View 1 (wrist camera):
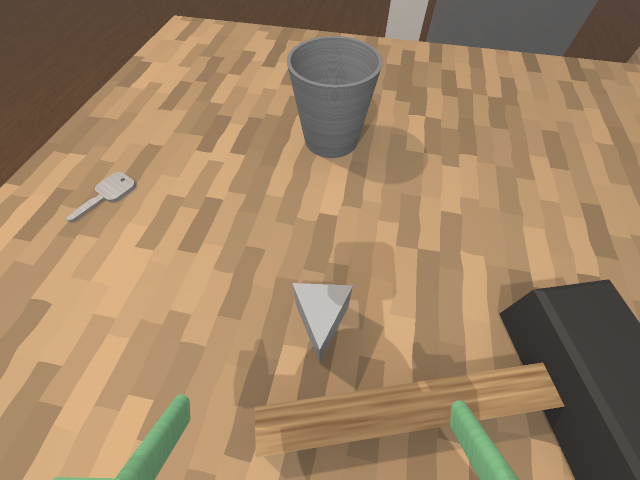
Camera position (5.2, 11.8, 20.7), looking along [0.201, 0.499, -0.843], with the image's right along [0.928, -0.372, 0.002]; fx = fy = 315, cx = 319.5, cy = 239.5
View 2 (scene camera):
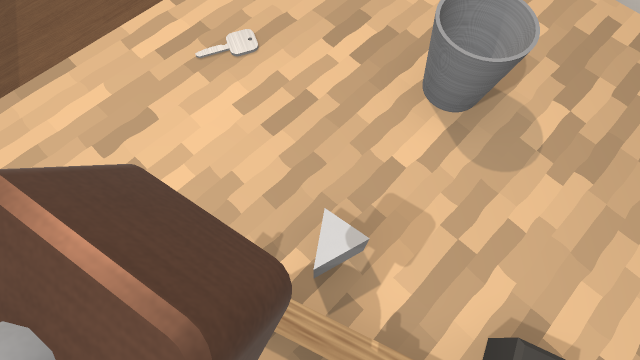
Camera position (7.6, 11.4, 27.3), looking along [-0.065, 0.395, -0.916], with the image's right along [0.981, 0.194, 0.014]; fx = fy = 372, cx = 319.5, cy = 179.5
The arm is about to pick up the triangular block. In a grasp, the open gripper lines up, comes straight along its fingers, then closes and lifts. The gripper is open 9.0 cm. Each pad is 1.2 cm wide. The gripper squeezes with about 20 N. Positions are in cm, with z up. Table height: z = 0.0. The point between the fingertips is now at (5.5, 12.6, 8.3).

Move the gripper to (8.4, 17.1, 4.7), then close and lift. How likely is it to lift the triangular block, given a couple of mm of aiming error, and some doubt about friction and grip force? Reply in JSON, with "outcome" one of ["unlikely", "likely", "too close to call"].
{"outcome": "unlikely"}

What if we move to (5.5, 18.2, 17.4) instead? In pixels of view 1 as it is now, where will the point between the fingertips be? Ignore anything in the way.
(212, 66)

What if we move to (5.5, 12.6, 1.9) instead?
(319, 420)

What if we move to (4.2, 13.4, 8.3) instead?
(277, 400)

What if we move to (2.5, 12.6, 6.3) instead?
(246, 447)

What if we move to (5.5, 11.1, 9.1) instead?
(337, 458)

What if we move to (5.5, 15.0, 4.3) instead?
(301, 366)

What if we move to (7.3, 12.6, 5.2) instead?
(356, 399)

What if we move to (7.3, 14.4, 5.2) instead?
(339, 360)
